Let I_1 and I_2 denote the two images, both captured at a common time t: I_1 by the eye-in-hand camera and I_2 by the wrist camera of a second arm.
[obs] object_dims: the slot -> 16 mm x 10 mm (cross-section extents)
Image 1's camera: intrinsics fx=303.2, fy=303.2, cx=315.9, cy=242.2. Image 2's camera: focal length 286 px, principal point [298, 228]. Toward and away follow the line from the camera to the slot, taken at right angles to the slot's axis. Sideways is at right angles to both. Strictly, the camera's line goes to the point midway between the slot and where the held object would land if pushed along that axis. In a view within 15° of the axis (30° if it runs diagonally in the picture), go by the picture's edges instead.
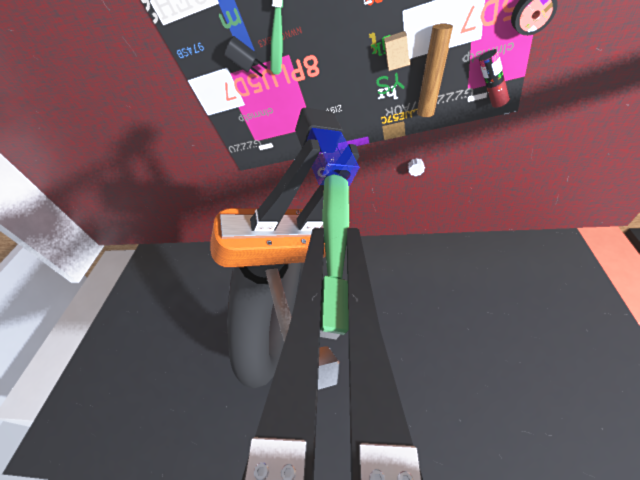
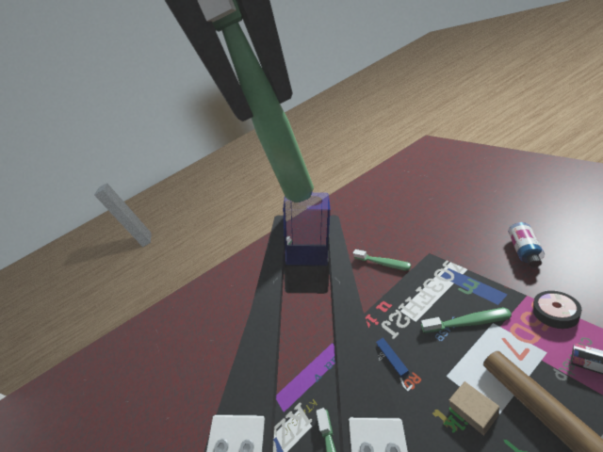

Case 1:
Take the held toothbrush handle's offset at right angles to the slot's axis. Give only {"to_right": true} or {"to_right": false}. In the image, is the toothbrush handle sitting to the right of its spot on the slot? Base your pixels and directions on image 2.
{"to_right": false}
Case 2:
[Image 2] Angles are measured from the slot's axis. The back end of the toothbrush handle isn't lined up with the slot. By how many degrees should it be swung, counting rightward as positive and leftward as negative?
+20°
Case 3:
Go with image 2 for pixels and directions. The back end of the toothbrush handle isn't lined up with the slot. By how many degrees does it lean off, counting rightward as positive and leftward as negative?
-20°
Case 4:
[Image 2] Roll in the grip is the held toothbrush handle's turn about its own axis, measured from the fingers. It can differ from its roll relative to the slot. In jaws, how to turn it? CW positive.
-18°
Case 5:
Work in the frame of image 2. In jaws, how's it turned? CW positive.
+18°
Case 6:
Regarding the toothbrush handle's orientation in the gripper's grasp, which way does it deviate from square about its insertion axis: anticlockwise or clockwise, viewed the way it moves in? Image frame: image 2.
Clockwise
